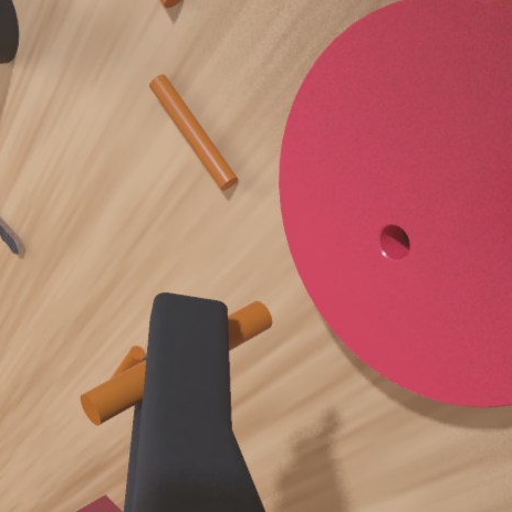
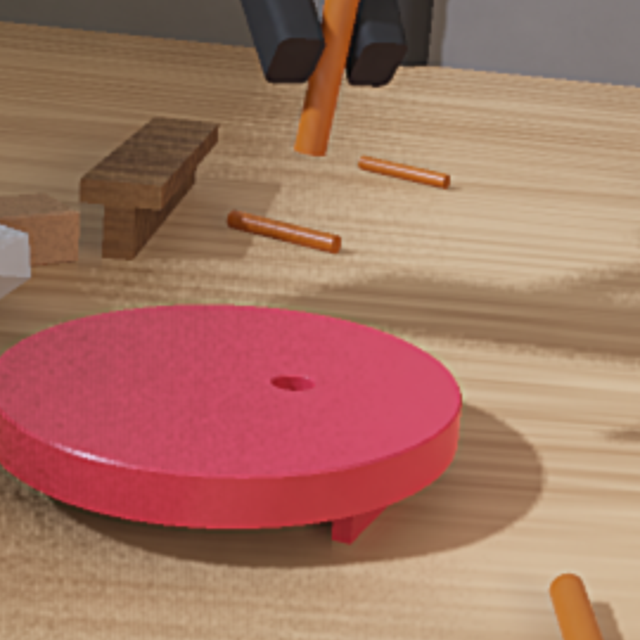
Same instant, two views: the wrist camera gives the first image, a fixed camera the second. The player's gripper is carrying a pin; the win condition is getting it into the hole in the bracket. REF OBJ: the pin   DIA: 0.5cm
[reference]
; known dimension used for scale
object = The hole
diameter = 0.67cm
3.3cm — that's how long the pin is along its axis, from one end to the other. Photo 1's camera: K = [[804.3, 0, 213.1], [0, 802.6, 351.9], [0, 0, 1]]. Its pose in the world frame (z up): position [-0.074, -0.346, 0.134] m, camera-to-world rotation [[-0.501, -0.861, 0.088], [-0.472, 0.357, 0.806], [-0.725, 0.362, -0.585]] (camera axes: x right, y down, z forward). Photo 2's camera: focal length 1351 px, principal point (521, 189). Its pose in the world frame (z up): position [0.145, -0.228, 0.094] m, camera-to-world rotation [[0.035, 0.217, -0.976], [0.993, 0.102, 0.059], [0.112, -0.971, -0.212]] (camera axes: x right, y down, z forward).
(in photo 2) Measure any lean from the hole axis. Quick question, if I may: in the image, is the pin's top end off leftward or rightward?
It is off 7.1° rightward.
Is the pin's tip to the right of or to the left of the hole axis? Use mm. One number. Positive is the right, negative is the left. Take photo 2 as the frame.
-0.4
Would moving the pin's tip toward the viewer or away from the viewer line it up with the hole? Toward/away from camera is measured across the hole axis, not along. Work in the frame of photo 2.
toward
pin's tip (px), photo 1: (261, 315)
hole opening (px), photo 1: (393, 243)
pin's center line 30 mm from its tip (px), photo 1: (105, 401)
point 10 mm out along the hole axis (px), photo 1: (360, 258)
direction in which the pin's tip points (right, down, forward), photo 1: [0.76, -0.43, 0.49]
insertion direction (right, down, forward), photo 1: [0.73, -0.36, 0.59]
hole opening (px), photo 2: (293, 382)
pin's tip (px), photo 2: (309, 152)
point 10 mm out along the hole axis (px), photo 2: (298, 322)
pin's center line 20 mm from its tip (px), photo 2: (336, 25)
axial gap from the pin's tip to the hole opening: 37.2 mm
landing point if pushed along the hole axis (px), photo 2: (291, 378)
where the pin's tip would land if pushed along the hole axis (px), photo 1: (399, 248)
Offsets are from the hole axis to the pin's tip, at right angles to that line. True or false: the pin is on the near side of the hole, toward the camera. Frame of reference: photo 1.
True
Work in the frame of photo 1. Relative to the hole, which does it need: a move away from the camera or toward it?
away
